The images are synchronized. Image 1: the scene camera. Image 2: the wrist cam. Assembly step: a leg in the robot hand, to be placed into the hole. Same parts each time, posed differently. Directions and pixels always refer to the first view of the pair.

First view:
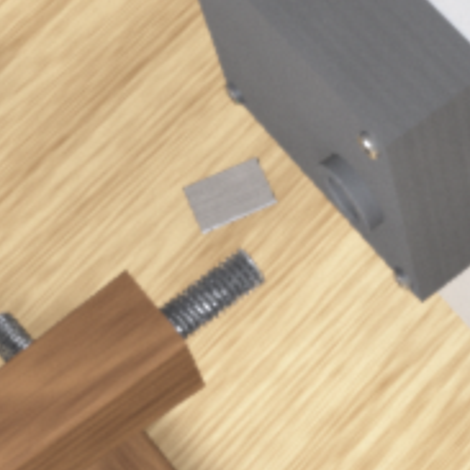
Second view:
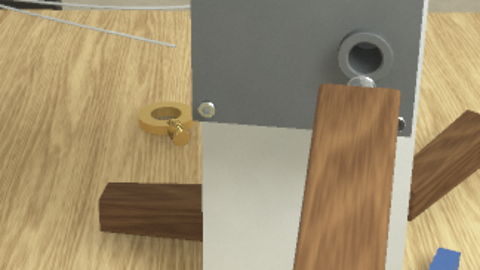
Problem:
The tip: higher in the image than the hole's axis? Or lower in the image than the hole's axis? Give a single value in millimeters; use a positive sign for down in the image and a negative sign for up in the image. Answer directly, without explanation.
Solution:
0

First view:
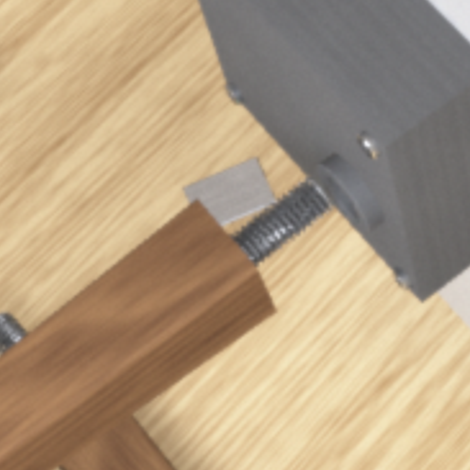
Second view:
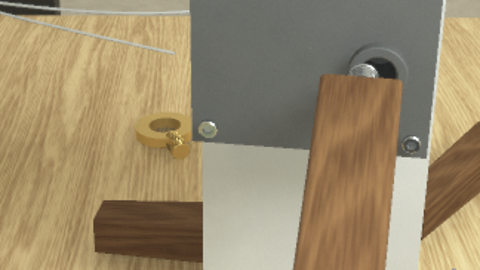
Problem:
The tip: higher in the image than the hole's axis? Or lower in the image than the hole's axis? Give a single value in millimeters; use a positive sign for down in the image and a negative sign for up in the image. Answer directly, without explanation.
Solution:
-4
